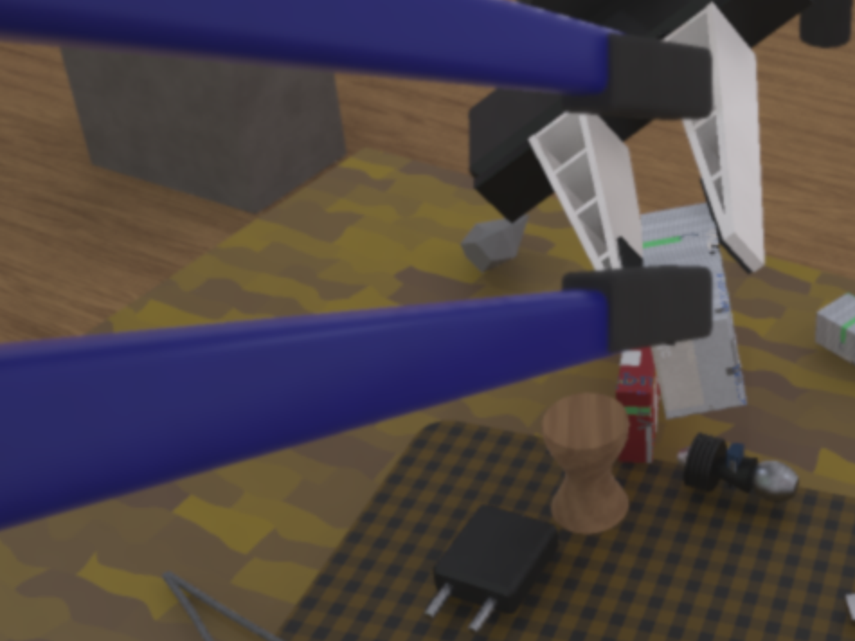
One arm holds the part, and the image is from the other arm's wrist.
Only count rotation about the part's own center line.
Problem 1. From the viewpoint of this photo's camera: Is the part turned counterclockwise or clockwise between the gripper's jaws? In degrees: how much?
Clockwise, 27 degrees

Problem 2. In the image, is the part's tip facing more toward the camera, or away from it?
Toward
